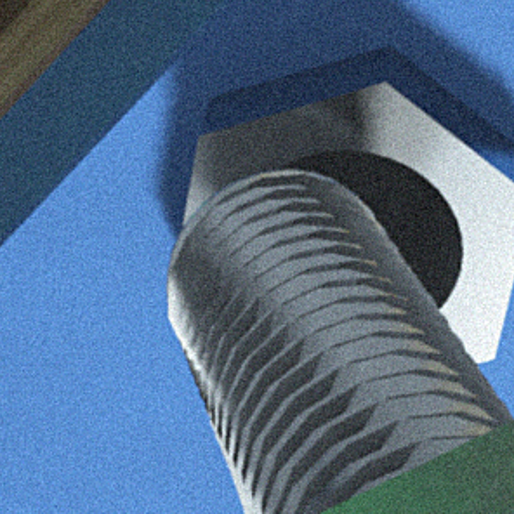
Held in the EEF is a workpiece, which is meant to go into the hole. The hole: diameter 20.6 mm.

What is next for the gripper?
Swing the workpiece's tail end 16.5° left and 12.6° away from the camera, pivoting on its tip. Move the workpiece 6.1 mm right and 1.1 mm away from the camera. Then push it straight in.

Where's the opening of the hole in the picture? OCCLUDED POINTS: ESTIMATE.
(349, 249)

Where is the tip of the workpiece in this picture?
(275, 271)

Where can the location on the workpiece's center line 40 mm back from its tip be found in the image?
(393, 495)

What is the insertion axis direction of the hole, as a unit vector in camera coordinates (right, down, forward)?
[0.00, -0.37, 0.93]

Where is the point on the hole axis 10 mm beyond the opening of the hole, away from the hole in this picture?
(340, 313)

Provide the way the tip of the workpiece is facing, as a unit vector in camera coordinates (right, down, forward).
[-0.32, -0.21, 0.93]

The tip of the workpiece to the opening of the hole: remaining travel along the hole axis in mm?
7.0 mm

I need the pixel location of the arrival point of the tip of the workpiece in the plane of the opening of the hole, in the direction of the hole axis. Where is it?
(284, 228)
